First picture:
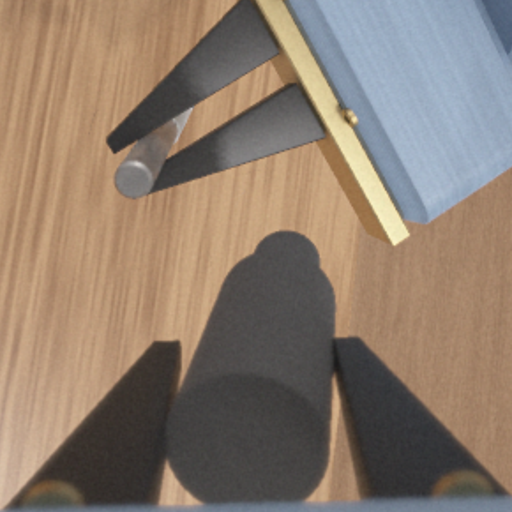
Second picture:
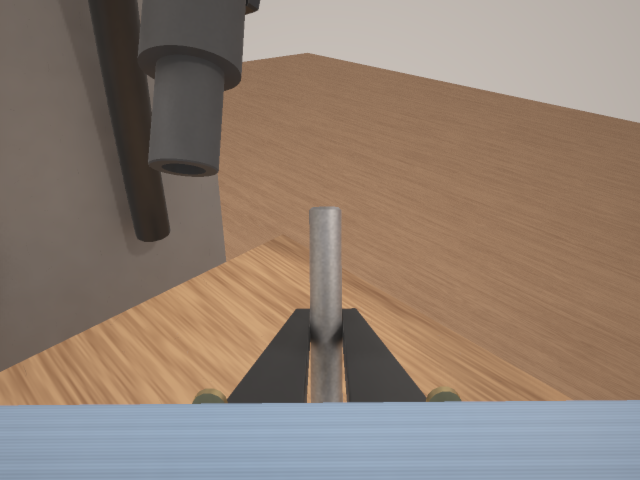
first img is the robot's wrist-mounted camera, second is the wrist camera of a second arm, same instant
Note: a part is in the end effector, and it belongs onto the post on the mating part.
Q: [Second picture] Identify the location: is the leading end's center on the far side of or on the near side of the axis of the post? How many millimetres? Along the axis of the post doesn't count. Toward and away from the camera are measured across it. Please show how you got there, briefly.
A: The second picture: leading end at (184,169), post at (325,207)
The first picture: leading end at (286,261), post at (132,181)
Let g be the gap along the axis, d the offset away from the second picture's camera, and s the offset to the right in the second picture
s ≈ -31.3 mm
In the second picture it looks 8.0 mm out along the axis: 1.0 g - 0.05 d - 0.01 s = 8.0
In the first picture it looks -1.9 mm out along the axis: 0.28 g + 0.91 d - 0.32 s = -1.9
Solving: g = 6.9 mm, d = -15.2 mm
=> Near side, 15.2 mm
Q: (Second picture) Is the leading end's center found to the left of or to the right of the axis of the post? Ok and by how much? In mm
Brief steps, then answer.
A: Leading end at (184,169), post at (325,207)
Gap along the axis ≈ 7.0 mm
Pushed straight on, it lands at (184,203)
Its miss has a component of 139.3 px left
Scale that way ≈ 4.45 px/mm
Offset = 139.3 / 4.45 = 31.3 mm
=> Left, 31.3 mm
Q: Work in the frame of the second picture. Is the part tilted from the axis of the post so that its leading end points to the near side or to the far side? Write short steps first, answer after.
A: Leading end at (184,169)
30 mm back along its center line: (194,30)
If it were straight, that would be at (182,21)
The difference has a component of 7.6 px to the far side
At about 2.37 px/mm, that's 7.6 / 2.37 = 3.2 mm
Its rear end leans asin(3.2 / 30) = 6° that way, so its leading end points to the near side
=> Near side
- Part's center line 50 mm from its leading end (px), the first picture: (259,388)
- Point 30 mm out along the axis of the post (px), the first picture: (106,224)
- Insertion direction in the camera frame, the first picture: [-0.03, -0.29, 0.96]
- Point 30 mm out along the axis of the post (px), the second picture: (324,86)
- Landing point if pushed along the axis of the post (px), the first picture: (285,250)
